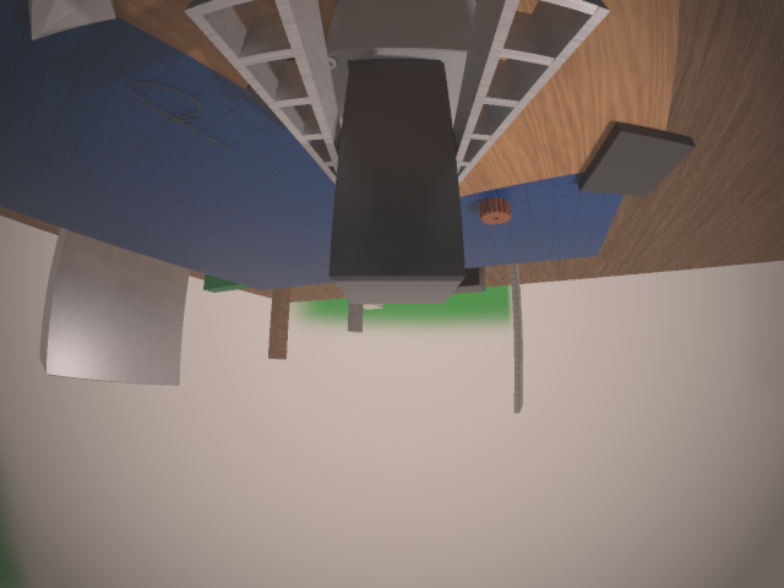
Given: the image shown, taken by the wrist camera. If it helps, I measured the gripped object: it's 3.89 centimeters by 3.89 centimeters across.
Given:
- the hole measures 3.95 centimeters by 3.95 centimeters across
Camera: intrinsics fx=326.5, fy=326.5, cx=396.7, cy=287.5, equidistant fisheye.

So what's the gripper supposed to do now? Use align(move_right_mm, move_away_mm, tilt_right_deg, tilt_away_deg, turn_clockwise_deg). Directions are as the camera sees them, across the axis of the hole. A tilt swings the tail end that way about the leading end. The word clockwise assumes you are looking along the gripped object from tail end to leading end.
align(-1.1, 0.5, -1, 0, -1)

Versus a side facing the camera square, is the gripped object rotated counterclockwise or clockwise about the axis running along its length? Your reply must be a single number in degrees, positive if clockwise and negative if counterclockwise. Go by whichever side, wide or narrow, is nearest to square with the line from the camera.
0

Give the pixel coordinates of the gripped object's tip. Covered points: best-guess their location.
(397, 90)

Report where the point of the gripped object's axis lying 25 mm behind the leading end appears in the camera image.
(397, 129)

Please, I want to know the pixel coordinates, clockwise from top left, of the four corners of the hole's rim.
(347, 60), (441, 59), (433, 118), (357, 118)

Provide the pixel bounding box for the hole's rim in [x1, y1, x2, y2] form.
[347, 59, 441, 118]

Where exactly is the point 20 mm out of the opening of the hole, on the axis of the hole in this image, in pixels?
(393, 120)

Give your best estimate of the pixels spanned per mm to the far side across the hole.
1.5

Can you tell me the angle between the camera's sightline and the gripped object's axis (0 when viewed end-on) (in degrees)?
43

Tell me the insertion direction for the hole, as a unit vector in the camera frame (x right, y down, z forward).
[0.02, -0.97, 0.22]

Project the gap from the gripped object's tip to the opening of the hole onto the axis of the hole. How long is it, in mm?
0.5 mm

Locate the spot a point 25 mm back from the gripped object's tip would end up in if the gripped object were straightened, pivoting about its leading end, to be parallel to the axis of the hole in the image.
(396, 129)

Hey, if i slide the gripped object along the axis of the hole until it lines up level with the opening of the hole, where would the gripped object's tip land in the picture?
(397, 90)

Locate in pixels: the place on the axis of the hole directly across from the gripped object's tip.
(394, 91)
